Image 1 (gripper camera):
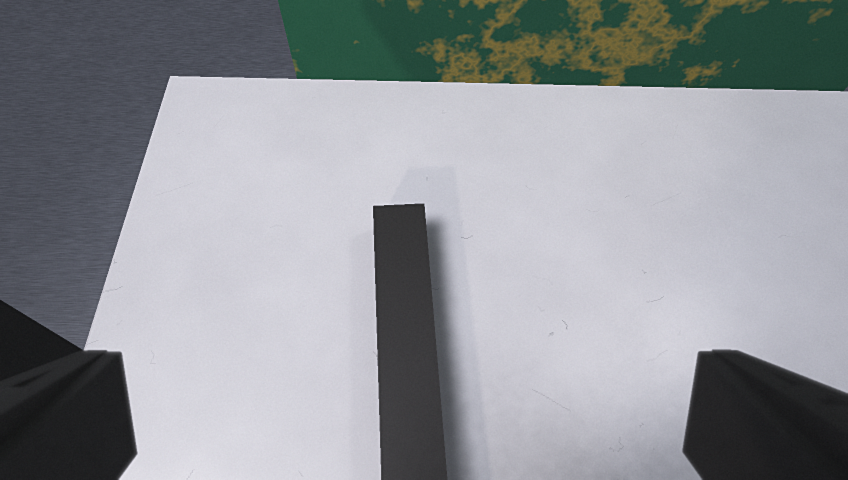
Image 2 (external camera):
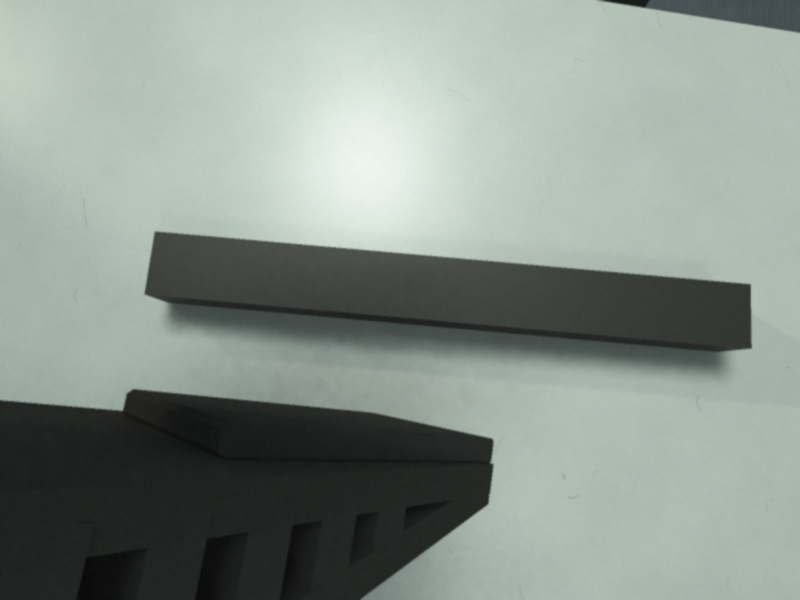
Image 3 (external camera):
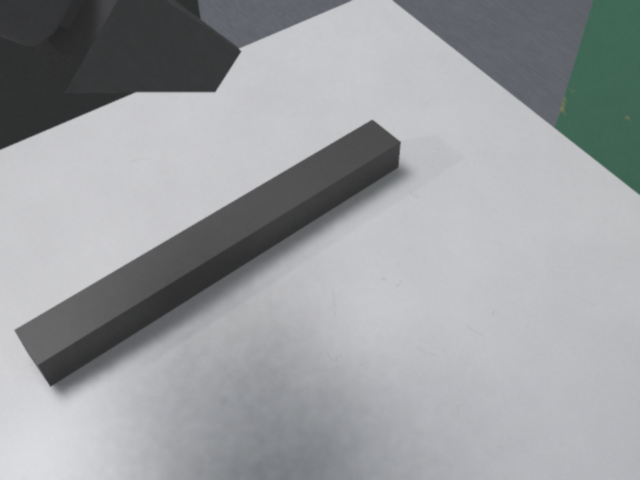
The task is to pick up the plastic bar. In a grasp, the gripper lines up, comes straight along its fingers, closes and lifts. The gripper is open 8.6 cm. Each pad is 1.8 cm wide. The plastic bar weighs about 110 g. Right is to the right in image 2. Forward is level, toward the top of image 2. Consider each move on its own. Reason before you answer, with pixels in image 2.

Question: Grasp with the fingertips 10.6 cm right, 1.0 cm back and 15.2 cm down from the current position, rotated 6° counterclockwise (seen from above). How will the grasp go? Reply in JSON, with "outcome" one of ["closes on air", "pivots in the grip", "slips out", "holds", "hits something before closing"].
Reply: Open fingertips: (688, 423) and (681, 210)
Their height above the table: 1.3 cm
Way in: clear.
The fingers overlap it by 2.1 cm from their tips.
Width at the pads: 2.5 cm
Once gripped, the pads press on it head-on.
Weight: about 110 g
Center of mass: (446, 293)
The pads can hold that.
Answer: {"outcome": "holds"}

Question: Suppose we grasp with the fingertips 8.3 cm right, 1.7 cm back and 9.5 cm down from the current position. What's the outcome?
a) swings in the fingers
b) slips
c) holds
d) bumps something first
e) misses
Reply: Open fingertips: (702, 459) and (719, 172)
Their height above the table: 7.0 cm
Way in: clear.
Between the pads: nothing. They close 5.9 cm short of it.
Answer: e

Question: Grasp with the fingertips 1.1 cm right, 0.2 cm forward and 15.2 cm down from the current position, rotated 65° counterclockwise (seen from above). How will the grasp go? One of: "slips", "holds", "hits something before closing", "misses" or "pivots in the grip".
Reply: Open fingertips: (359, 226) and (538, 343)
Their height above the table: 1.3 cm
Way in: a finger hits the plastic bar at (317, 255).
Answer: hits something before closing
